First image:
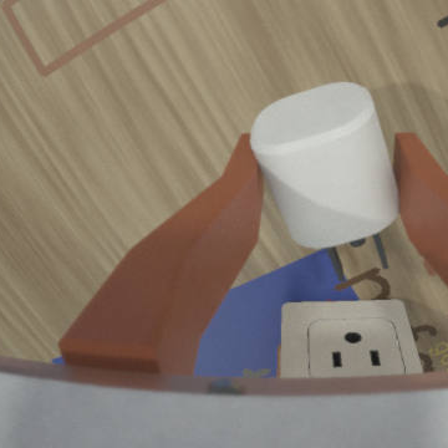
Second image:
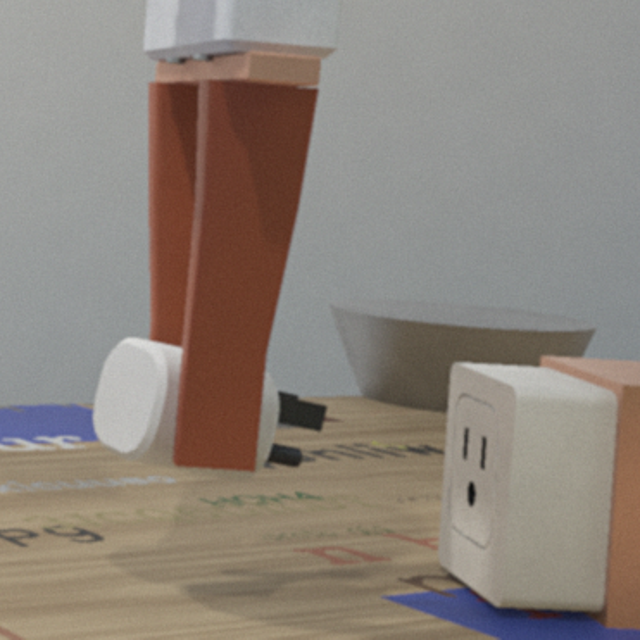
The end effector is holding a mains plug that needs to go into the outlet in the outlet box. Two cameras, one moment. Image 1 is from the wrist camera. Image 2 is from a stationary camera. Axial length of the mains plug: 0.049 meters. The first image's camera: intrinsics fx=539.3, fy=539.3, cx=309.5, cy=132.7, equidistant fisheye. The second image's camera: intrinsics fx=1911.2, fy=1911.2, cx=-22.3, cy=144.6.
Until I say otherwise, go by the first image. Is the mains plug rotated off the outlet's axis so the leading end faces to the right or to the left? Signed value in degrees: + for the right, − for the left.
16.4
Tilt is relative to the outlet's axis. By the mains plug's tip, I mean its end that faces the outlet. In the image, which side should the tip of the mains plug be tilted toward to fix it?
Left
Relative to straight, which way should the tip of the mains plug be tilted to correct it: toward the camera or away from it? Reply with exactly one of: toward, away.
toward
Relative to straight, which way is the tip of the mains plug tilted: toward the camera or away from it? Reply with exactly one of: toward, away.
away
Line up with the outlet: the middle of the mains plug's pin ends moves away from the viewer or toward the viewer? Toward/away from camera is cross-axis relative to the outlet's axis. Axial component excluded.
Away
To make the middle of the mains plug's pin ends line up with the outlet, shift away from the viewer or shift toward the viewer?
Away
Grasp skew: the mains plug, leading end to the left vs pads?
No
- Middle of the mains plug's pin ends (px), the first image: (360, 256)
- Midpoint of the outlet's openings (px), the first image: (354, 348)
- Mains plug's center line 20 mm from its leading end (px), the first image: (342, 204)
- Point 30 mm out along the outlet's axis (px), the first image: (359, 277)
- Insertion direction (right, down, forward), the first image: [0.00, 0.94, 0.33]
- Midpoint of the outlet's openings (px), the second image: (473, 469)
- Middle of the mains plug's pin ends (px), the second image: (304, 434)
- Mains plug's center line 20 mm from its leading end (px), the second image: (233, 419)
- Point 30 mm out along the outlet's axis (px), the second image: (350, 463)
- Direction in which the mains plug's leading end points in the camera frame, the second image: [0.89, 0.23, 0.38]
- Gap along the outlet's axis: 42 mm
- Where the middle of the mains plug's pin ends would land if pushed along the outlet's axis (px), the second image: (475, 443)
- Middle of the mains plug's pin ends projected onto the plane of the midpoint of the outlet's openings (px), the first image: (354, 361)
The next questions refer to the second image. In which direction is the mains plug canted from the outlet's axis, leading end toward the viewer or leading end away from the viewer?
Away
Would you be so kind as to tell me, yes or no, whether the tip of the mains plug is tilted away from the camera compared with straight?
Yes
